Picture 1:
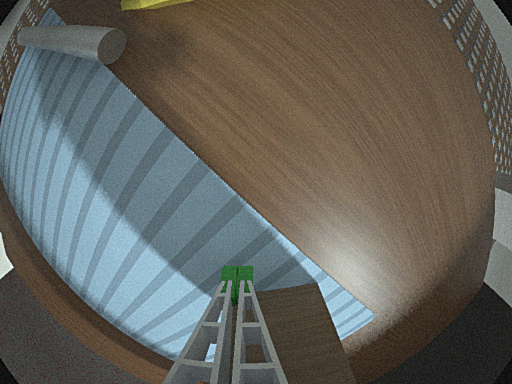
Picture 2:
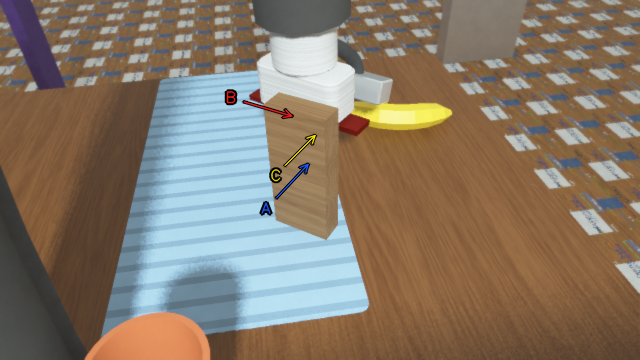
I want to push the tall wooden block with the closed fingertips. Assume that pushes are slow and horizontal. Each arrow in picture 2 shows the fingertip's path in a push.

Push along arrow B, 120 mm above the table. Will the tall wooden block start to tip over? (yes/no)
yes
